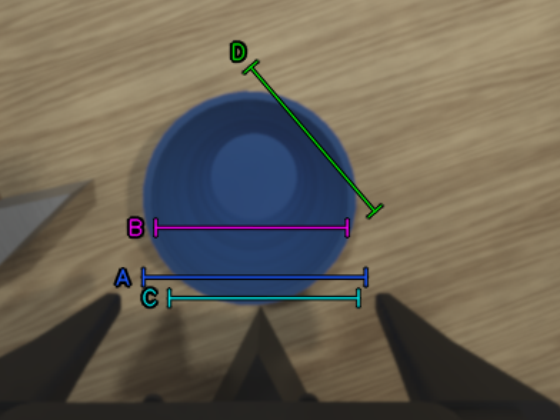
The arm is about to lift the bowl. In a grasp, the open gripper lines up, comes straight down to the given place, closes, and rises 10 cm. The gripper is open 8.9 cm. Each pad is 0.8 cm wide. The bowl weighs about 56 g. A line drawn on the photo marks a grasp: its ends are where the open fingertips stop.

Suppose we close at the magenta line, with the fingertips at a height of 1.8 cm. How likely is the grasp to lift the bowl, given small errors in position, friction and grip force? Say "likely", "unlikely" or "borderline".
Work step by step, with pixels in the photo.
Open fingertips: (155, 227) and (347, 227)
Way in: clear.
The fingers overlap it by 2.1 cm from their tips.
Width at the pads: 8.0 cm
Once gripped, the pads press on it about 20° from head-on.
Weight: about 56 g
Center of mass: (252, 183), 2.0 cm horizontally from the middle of where it's gripped
The pads can hold that.
Answer: likely
